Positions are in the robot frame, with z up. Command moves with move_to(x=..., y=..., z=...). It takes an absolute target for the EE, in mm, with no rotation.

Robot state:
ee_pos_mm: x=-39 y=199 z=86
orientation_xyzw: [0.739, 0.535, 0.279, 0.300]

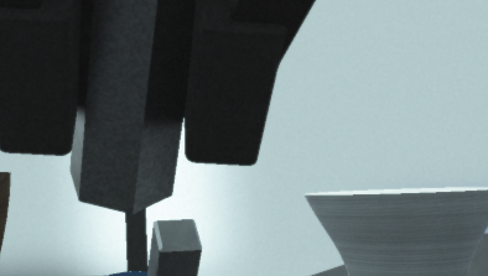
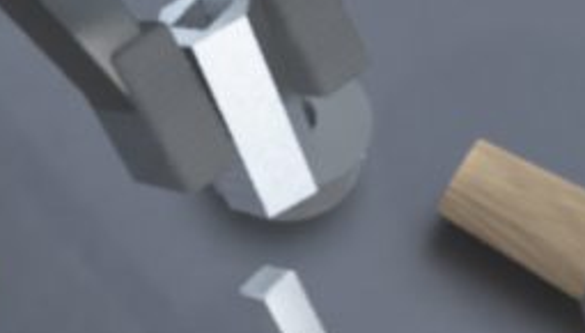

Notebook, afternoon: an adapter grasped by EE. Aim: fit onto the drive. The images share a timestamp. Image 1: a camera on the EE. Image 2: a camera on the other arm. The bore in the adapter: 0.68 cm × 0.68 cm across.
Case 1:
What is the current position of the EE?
x=-39 y=199 z=86
